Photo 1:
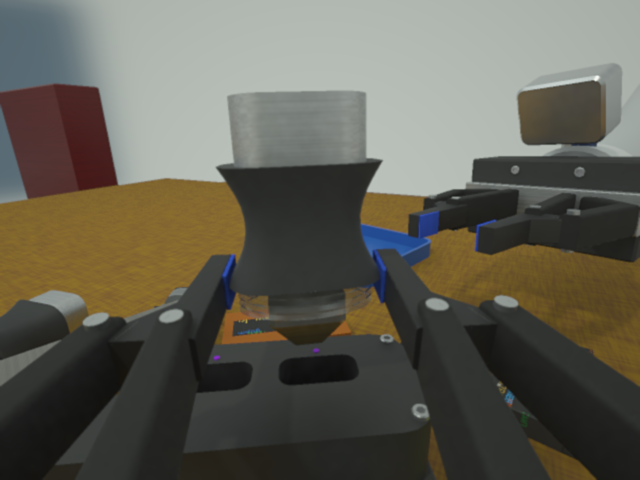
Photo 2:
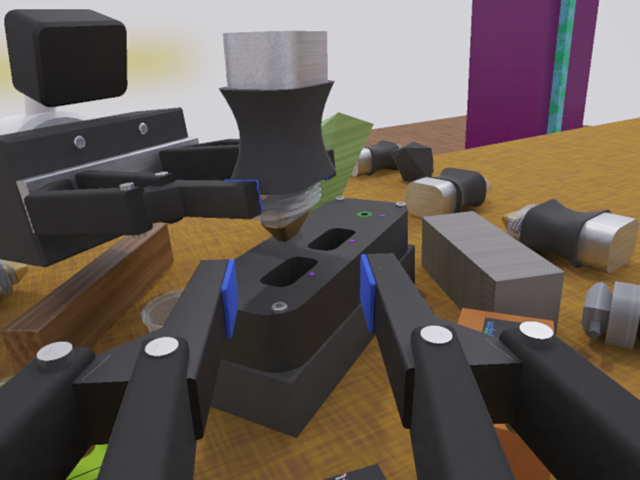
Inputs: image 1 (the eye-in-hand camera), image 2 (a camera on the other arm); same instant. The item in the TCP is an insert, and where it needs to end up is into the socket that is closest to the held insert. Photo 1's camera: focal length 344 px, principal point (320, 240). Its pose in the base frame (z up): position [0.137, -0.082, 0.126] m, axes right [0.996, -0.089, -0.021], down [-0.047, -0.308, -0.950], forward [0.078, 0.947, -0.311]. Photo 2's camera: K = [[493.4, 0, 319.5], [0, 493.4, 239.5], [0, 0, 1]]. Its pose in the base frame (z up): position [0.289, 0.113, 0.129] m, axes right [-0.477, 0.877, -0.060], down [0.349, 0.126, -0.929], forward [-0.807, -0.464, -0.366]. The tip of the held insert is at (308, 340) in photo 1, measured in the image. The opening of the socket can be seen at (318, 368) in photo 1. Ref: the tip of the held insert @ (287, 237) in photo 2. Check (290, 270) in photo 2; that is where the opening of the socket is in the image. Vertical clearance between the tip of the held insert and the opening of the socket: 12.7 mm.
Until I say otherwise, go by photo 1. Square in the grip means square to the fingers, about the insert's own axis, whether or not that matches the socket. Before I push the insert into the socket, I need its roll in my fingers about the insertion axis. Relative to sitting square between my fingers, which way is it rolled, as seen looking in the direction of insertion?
Counterclockwise
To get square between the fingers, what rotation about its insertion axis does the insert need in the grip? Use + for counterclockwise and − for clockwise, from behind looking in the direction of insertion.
-4.5°
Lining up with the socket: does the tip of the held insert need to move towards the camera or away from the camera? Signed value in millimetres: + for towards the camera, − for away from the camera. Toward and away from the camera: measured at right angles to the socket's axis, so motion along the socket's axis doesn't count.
-1.9
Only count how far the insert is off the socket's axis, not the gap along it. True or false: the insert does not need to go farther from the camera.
False
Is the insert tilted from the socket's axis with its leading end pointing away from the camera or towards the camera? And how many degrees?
Towards, 2.0°
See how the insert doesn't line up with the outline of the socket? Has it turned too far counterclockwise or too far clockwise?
counterclockwise
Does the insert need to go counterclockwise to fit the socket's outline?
No
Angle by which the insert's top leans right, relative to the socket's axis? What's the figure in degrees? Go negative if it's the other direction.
-0.7
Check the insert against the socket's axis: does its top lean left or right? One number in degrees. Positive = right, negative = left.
-0.7
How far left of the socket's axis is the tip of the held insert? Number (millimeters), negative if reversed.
+2.9
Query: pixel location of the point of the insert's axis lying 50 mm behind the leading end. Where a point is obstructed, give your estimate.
(300, 185)
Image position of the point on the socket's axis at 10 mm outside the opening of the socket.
(317, 343)
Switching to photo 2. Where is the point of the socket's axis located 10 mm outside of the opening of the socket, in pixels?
(287, 247)
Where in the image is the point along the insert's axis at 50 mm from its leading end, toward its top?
(280, 103)
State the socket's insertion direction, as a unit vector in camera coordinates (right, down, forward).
[0.06, 0.93, 0.37]
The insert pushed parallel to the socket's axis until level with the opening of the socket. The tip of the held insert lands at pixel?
(290, 267)
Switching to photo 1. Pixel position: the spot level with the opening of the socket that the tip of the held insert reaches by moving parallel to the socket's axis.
(309, 373)
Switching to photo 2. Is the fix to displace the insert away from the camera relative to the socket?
No
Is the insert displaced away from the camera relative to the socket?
Yes
